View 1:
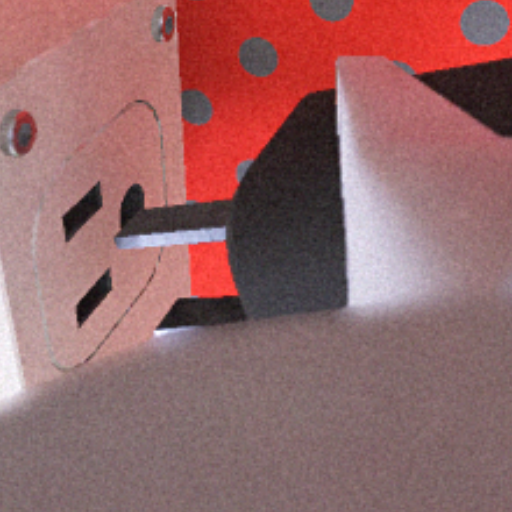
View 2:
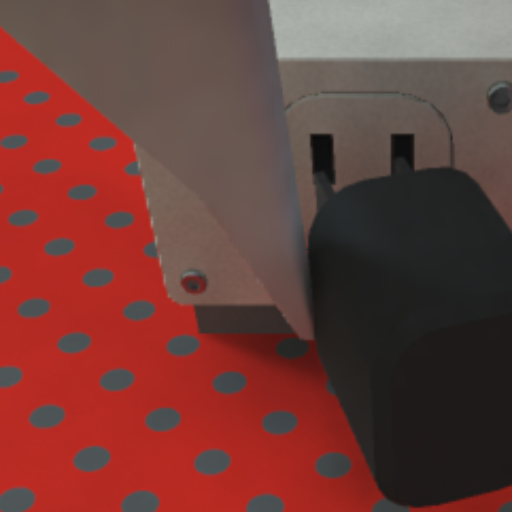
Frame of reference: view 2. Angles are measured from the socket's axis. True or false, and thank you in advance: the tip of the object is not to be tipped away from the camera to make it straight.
True

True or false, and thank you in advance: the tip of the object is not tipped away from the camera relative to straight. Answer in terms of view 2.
False

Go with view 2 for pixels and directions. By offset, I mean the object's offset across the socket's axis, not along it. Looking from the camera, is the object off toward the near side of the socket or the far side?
Near side

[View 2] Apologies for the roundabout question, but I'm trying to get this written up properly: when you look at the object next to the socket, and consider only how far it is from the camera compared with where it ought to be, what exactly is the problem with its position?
It's too close to the camera

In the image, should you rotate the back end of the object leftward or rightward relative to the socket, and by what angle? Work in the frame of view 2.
Leftward, 19°

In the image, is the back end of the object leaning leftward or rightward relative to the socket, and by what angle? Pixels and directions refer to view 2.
Rightward, 19°
